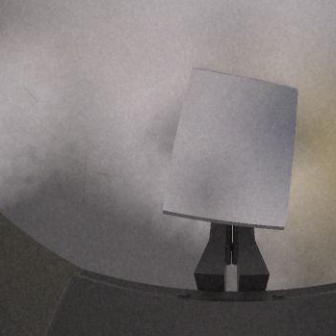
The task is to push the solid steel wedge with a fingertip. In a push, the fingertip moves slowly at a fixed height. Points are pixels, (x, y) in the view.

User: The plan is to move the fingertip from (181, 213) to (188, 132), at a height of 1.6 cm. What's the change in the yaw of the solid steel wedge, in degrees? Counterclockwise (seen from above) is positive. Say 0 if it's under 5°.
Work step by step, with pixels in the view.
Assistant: In the view, it goes mostly up.
The center of mass is at (232, 152).
The push's line passes left of the center of mass.
Pushing up, left of the center of mass, turns it clockwise.
Answer: -56
